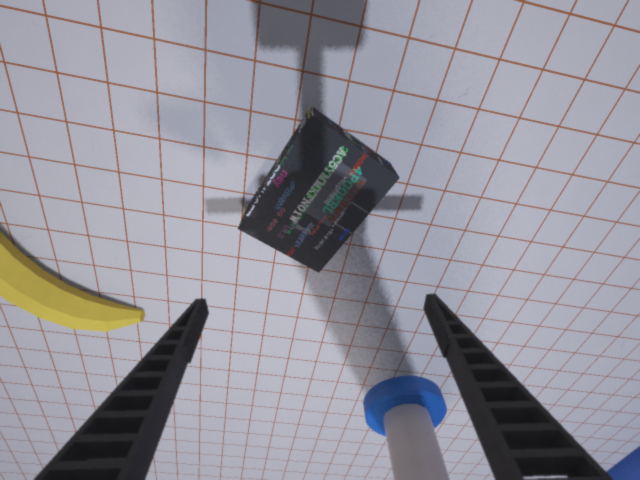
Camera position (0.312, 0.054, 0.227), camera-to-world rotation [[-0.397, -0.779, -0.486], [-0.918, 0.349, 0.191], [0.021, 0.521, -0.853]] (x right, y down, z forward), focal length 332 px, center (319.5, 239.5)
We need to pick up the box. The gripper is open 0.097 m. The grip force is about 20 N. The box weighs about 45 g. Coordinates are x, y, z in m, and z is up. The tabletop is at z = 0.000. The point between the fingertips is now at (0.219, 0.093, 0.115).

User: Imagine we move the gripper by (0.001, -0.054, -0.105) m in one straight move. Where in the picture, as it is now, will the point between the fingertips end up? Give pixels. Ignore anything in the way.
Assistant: (385, 173)

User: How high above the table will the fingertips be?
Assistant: 0.009 m

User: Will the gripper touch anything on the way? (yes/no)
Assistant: yes
